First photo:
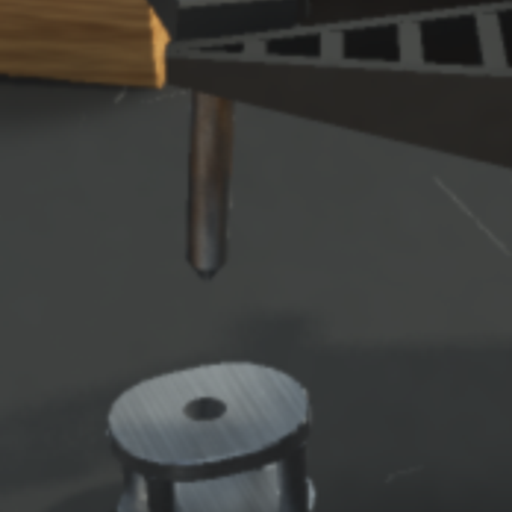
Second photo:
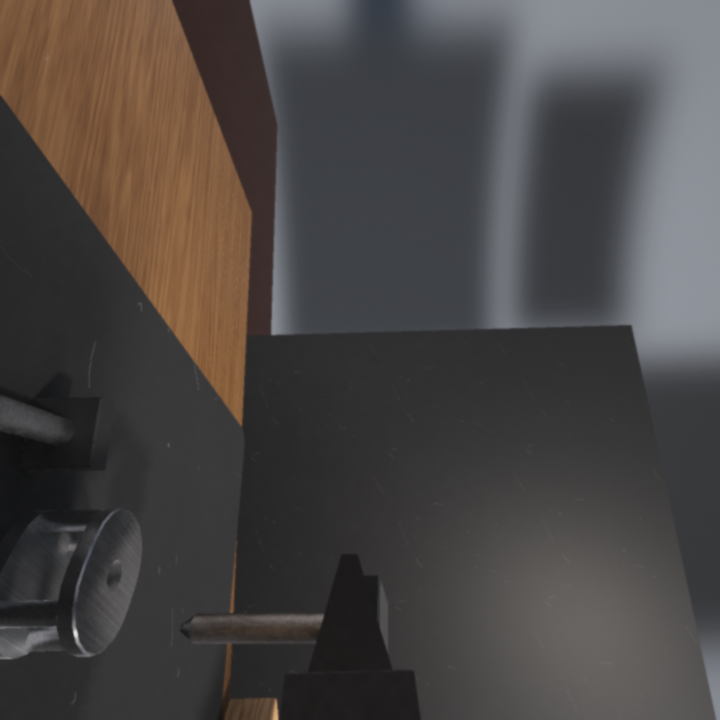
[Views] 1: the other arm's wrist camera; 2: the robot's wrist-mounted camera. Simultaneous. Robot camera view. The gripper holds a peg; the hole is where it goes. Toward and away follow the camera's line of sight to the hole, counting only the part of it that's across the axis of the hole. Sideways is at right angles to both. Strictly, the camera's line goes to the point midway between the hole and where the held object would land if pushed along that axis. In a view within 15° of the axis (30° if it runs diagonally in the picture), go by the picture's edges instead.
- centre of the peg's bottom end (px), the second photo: [181, 628]
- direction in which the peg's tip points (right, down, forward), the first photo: [-0.09, 0.71, 0.70]
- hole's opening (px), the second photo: [114, 575]
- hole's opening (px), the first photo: [204, 409]
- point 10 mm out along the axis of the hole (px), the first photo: [200, 354]
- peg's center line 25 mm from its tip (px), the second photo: [276, 627]

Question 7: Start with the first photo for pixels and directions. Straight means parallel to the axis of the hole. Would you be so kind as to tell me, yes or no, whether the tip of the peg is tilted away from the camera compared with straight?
Yes
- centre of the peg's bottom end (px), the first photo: [205, 278]

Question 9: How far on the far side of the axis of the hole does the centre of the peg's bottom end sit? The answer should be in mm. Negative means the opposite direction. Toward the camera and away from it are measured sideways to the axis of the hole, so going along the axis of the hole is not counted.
18.0

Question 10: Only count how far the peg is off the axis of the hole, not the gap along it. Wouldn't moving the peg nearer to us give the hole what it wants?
Yes
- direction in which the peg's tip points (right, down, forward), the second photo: [-0.99, 0.08, 0.13]

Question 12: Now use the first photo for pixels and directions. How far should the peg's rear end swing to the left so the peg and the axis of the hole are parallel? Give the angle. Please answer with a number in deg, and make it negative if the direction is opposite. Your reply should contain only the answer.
6

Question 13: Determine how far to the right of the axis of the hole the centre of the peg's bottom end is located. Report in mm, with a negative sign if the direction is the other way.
1.9

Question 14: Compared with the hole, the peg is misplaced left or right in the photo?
Right
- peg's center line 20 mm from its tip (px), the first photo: [210, 168]
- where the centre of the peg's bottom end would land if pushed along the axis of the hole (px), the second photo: [129, 630]
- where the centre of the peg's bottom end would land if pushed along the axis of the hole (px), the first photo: [211, 349]

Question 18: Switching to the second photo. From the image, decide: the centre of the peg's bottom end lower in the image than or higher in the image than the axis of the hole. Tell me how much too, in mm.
12.1 mm lower

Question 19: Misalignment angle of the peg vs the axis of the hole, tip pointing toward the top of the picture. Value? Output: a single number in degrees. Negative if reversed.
1
